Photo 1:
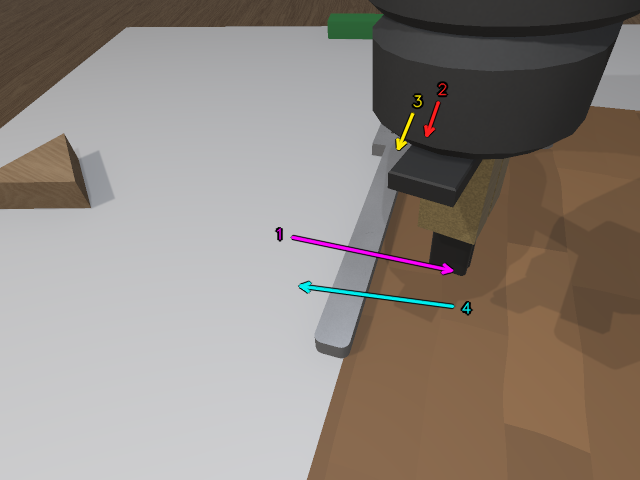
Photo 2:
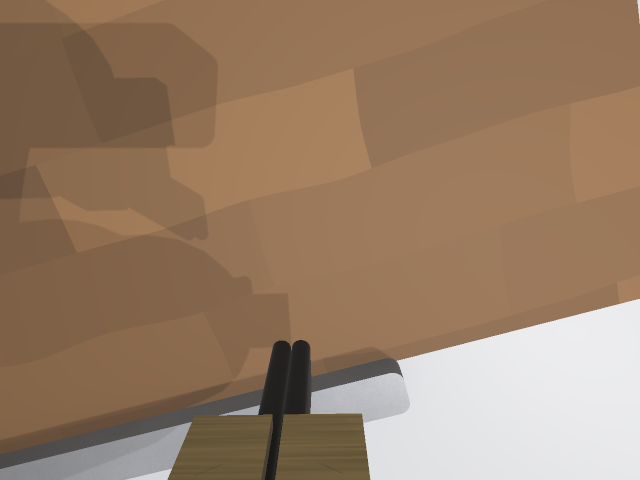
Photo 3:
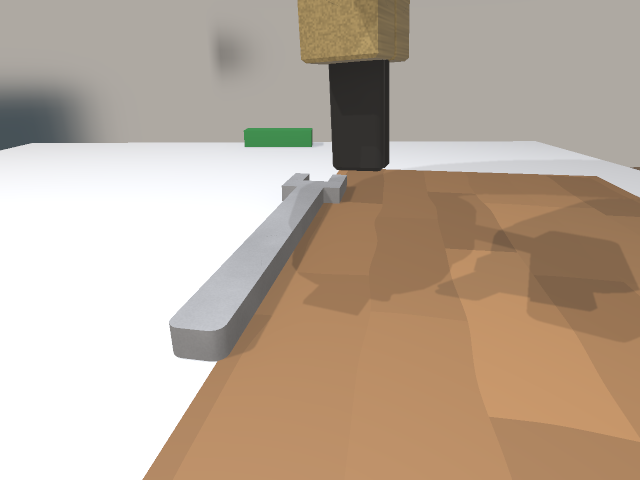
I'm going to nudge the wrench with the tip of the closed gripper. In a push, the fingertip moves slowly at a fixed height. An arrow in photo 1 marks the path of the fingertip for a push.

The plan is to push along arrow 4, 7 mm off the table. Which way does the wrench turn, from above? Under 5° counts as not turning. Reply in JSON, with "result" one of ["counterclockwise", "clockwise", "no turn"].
{"result": "clockwise"}

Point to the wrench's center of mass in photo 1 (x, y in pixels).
[381, 199]
